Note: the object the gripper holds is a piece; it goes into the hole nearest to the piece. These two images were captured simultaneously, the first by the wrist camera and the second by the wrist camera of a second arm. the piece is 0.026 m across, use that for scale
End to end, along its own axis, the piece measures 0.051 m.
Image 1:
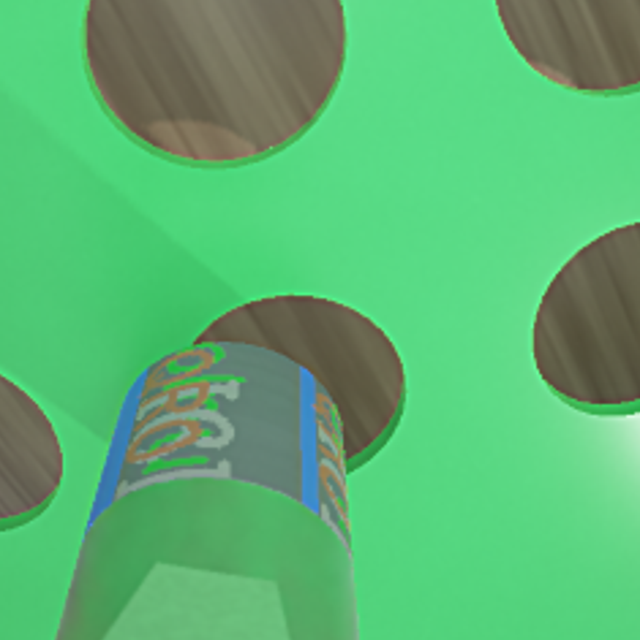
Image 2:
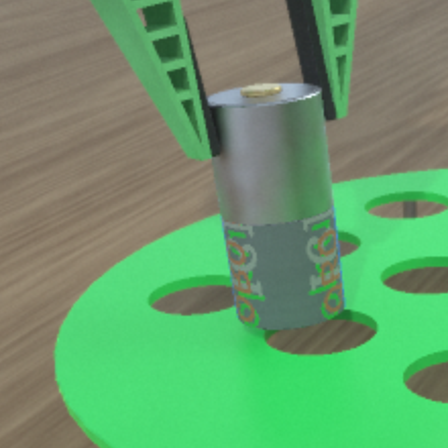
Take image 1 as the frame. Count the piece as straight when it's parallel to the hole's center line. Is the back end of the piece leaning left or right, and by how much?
Left, 3.0°
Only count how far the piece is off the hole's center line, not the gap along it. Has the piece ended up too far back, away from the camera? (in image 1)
Yes
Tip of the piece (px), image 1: (230, 437)
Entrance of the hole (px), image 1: (291, 397)
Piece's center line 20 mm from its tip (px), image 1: (218, 551)
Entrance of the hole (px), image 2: (320, 330)
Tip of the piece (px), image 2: (291, 310)
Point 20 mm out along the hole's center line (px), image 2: (313, 250)
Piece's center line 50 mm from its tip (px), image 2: (261, 93)
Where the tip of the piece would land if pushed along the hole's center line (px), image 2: (293, 325)
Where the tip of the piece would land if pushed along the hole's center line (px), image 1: (230, 419)
